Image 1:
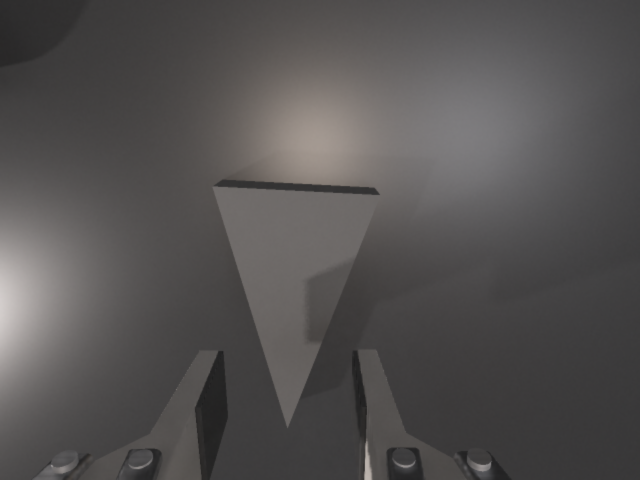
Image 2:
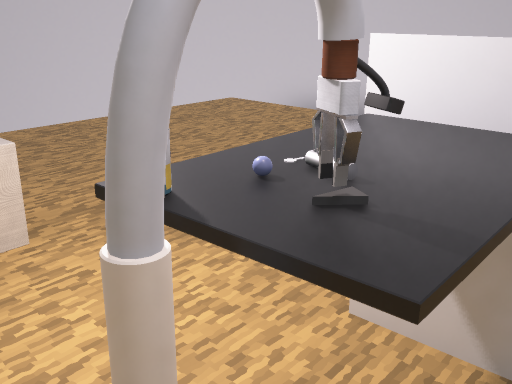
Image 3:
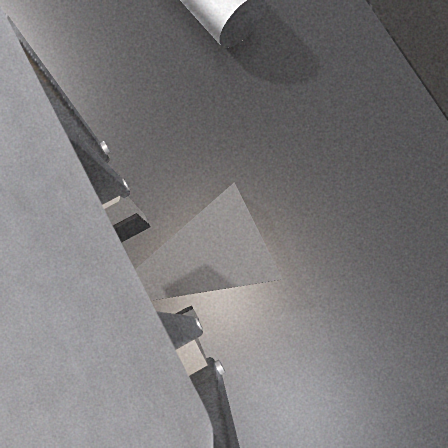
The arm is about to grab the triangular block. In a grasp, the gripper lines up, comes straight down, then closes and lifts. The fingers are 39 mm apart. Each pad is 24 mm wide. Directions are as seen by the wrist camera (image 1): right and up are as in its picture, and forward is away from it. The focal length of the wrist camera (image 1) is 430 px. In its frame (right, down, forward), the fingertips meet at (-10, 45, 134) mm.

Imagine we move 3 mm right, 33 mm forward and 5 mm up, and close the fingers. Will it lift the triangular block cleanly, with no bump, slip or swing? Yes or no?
Yes
